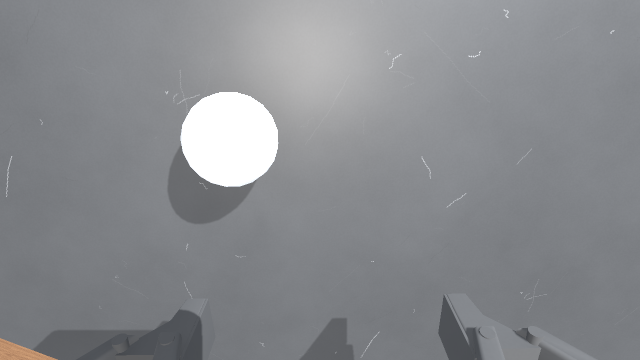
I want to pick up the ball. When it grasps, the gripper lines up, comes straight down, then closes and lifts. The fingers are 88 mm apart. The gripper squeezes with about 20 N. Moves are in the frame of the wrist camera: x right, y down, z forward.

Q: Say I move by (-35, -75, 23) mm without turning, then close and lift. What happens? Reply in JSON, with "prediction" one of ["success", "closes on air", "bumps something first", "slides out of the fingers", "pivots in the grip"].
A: {"prediction": "success"}

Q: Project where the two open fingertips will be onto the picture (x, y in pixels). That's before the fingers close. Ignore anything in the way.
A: (151, 132) and (345, 127)

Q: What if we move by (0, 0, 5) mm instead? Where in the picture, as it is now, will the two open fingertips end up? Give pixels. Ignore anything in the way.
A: (216, 313) and (436, 309)

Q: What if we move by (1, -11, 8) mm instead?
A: (221, 282) and (437, 278)
